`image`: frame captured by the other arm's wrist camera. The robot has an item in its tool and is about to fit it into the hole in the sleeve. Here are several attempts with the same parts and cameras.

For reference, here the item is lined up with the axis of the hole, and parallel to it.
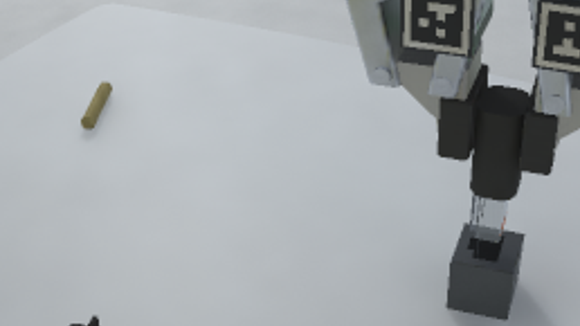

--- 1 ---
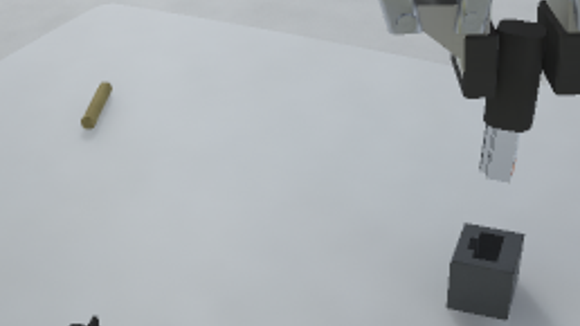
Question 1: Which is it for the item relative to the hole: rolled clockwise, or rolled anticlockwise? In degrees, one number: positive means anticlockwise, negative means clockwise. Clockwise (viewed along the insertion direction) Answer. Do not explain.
1
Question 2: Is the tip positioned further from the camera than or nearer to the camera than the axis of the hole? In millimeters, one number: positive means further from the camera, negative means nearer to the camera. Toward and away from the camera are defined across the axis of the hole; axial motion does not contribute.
4
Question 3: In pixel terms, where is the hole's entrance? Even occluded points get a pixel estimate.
[488, 246]
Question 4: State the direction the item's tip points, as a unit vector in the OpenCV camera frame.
[-0.07, 0.89, 0.45]

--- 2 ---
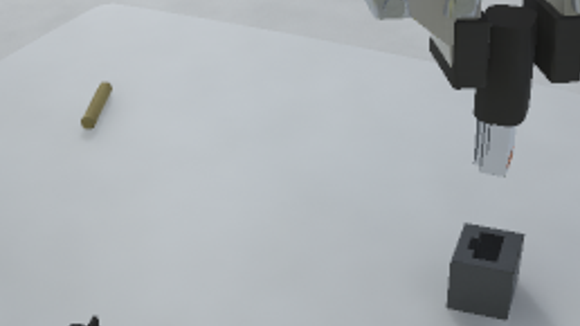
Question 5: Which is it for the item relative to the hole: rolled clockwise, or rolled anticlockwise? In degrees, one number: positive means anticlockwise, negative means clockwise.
-1
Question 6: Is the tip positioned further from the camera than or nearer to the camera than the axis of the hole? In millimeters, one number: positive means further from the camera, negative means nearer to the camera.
-3
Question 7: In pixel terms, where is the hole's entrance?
[488, 246]
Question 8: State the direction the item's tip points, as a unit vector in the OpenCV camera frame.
[0.00, 0.85, 0.53]

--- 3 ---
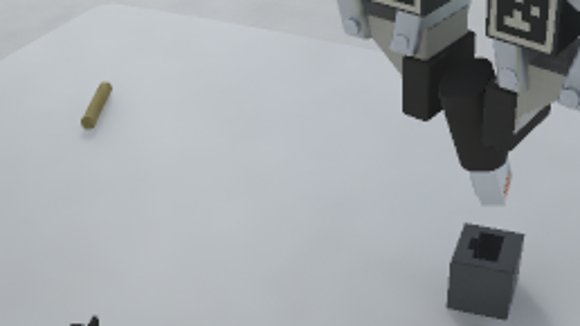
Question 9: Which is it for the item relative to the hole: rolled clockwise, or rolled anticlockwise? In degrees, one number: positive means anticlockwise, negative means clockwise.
-1
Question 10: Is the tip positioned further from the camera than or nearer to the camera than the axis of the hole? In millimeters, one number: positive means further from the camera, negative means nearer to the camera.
6
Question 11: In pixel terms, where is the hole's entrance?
[488, 246]
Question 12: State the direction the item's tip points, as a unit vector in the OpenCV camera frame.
[0.30, 0.70, 0.65]

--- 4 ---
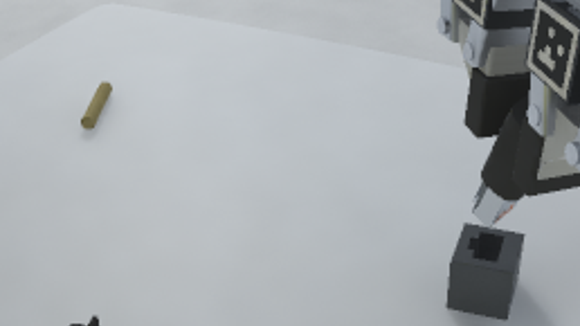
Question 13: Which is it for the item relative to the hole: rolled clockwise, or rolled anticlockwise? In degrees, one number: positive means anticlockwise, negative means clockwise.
-27
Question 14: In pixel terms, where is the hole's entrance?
[488, 246]
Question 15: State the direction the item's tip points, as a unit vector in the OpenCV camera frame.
[-0.17, 0.59, 0.79]

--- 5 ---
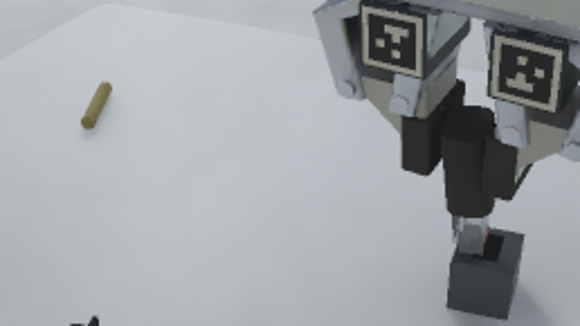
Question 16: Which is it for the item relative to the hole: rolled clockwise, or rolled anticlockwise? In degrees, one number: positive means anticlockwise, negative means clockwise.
1
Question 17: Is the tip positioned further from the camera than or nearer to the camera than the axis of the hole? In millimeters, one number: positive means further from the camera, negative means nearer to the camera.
0
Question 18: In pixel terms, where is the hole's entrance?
[488, 246]
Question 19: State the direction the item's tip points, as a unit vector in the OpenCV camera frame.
[0.13, 0.77, 0.62]

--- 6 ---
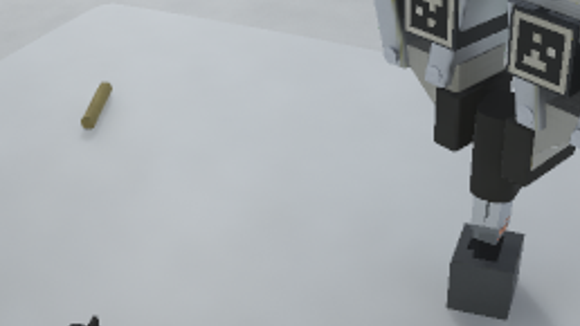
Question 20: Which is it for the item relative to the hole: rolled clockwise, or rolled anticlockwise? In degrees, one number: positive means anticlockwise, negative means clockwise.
-10
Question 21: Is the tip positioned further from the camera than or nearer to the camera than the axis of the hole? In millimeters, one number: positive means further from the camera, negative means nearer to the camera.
2
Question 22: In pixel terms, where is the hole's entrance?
[488, 246]
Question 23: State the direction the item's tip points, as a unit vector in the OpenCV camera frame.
[0.01, 0.83, 0.56]

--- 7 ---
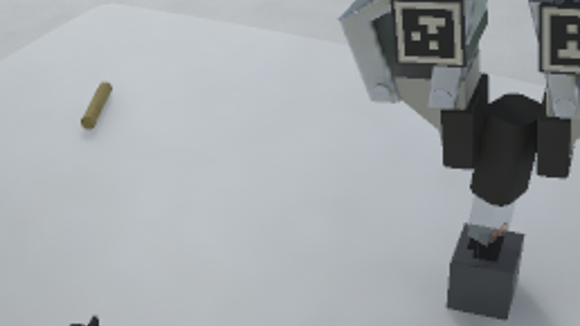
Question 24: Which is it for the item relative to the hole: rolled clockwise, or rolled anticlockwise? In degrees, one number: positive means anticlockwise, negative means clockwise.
-23
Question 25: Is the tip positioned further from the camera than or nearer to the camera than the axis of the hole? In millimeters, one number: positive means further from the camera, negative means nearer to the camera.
1
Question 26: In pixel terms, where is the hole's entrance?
[488, 246]
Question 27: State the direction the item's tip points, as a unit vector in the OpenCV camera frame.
[-0.09, 0.81, 0.58]
